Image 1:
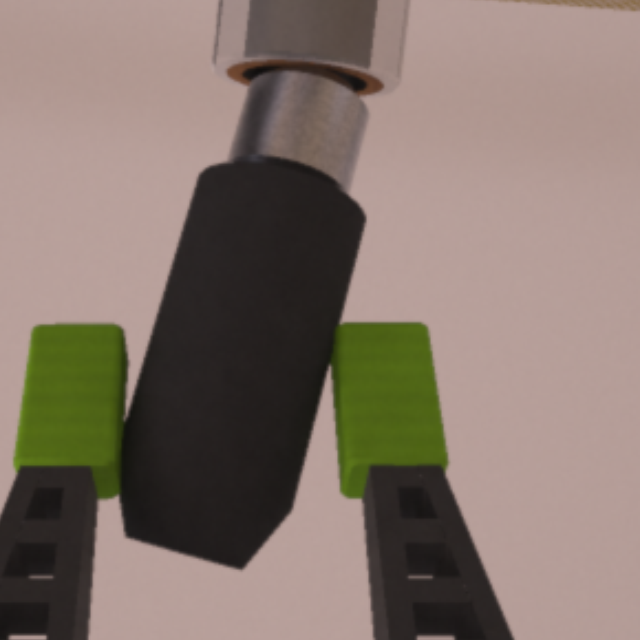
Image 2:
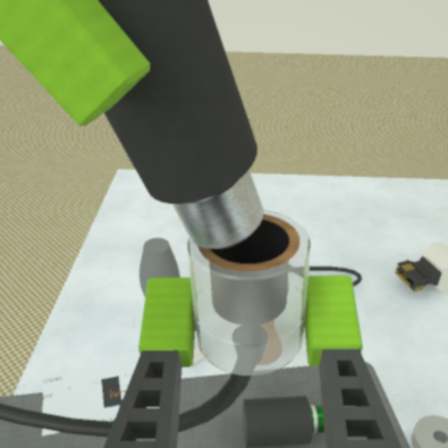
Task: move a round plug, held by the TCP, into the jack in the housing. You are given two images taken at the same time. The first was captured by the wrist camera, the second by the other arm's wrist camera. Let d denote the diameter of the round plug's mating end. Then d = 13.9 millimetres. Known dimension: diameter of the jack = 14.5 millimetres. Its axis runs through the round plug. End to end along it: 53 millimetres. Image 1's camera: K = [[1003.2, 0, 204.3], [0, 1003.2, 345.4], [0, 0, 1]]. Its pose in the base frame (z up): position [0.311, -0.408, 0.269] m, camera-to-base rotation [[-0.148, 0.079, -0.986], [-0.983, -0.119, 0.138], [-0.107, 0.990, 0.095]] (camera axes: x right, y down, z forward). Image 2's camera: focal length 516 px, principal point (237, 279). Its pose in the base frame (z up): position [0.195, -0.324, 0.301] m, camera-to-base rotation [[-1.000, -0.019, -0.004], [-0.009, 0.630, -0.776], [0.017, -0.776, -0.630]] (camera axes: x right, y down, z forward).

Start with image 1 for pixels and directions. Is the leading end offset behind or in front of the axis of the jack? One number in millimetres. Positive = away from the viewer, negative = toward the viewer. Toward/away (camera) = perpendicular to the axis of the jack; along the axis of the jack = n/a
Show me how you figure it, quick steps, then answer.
Image 1: leading end at (312, 88), jack at (304, 80)
Image 2: leading end at (229, 228), jack at (248, 239)
Let g be the gap along the axis, d the offset away from image 1's camera, and s the offset to the right in image 1
s ≈ 1.0 mm
In image 1 it looks 0.8 mm out along the axis: 0.98 g + 0.21 d = 0.8
In image 2 it looks -3.4 mm across the axis (right is positive): 1.0 d + 0.07 s = -3.4
Solving: g = 1.6 mm, d = -3.5 mm
Answer: -3.5
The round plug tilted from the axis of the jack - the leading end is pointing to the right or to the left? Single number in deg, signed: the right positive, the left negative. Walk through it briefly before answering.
Leading end at (312, 88)
50 mm back along its center line: (191, 526)
If it were straight, that would be at (262, 528)
The difference has a component of 66.6 px to the left
At about 9.29 px/mm, that's 66.6 / 9.29 = 7.2 mm
Its rear end leans asin(7.2 / 50) = 8° that way, so its leading end points to the right
Answer: 8
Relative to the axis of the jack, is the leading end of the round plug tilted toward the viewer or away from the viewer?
away
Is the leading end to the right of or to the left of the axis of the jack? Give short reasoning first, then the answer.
Leading end at (312, 88), jack at (304, 80)
Gap along the axis ≈ 1.6 mm
Pushed straight in, it lands at (314, 74)
Its miss has a component of 8.8 px to the right
Scale that way ≈ 8.84 px/mm
Offset = 8.8 / 8.84 = 1.0 mm
Answer: right
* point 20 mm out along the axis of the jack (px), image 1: (284, 253)
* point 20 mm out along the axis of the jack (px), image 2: (247, 131)
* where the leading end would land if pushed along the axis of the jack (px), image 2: (229, 236)
